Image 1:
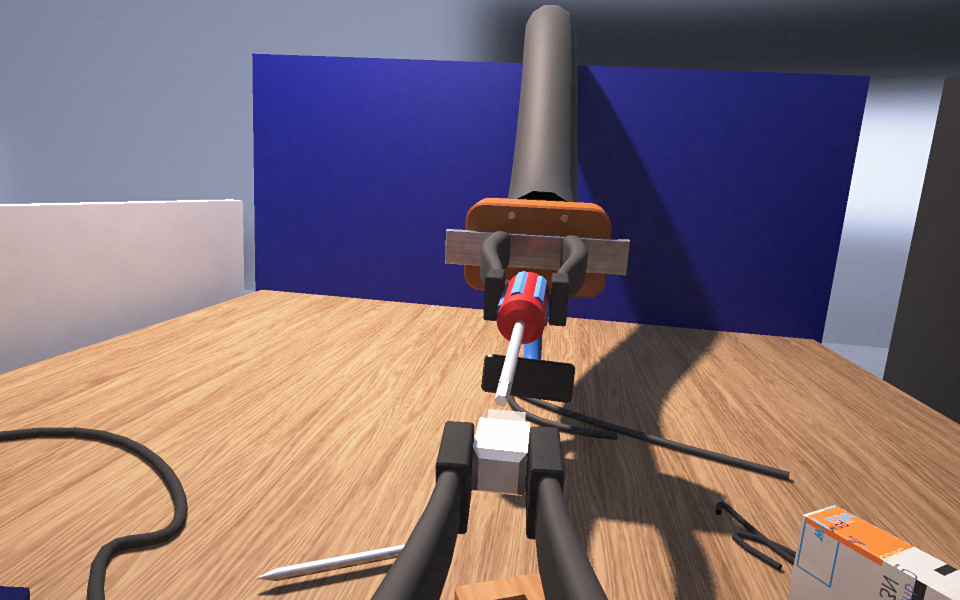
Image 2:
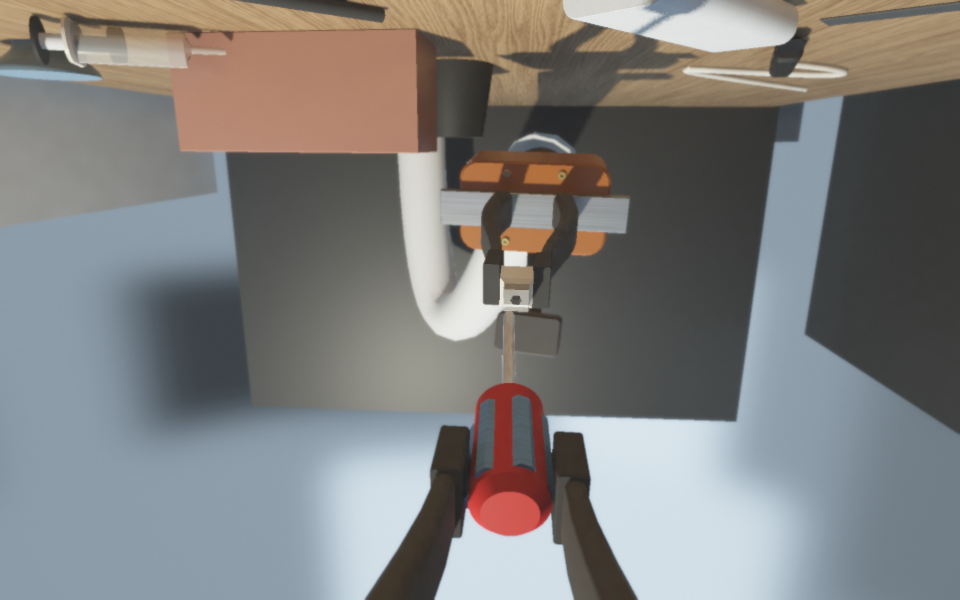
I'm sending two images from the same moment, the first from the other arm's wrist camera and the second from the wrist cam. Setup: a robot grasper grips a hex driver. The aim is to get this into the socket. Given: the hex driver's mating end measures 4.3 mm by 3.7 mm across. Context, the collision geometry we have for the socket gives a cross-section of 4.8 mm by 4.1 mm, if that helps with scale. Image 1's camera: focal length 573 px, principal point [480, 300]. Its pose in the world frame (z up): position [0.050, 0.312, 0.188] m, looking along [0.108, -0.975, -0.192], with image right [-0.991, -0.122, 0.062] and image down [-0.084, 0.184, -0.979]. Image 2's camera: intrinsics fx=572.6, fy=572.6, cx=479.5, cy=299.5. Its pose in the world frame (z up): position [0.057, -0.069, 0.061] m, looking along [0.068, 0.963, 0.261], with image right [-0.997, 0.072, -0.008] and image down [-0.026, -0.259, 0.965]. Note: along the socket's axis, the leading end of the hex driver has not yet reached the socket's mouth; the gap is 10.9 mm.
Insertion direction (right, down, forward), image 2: [0.07, -0.40, 0.91]

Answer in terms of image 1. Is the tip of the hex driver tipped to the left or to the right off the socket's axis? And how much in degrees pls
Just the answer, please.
2° left
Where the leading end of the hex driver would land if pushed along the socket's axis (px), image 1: [497, 419]
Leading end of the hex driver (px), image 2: [508, 314]
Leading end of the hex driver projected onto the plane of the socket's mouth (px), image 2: [509, 303]

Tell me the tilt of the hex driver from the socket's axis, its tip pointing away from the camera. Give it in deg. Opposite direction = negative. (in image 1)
+2

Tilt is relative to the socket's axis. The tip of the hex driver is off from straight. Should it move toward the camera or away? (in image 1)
toward

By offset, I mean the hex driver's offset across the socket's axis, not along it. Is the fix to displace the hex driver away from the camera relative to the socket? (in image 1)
Yes

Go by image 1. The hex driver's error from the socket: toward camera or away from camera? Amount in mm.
Toward camera, 1.2 mm.
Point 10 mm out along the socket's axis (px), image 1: [509, 407]
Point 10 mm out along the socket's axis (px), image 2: [515, 310]

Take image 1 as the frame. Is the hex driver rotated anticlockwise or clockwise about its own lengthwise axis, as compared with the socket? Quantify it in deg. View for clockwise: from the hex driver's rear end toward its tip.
4° anticlockwise

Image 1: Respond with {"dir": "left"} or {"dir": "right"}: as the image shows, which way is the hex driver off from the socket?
{"dir": "left"}

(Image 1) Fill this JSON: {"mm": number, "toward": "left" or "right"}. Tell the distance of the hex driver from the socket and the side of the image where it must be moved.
{"mm": 2.8, "toward": "right"}
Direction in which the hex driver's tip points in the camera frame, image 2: [0.04, -0.43, 0.90]
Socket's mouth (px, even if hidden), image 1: [506, 425]
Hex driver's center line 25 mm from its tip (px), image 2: [508, 346]
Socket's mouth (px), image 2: [516, 300]
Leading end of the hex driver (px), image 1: [501, 401]
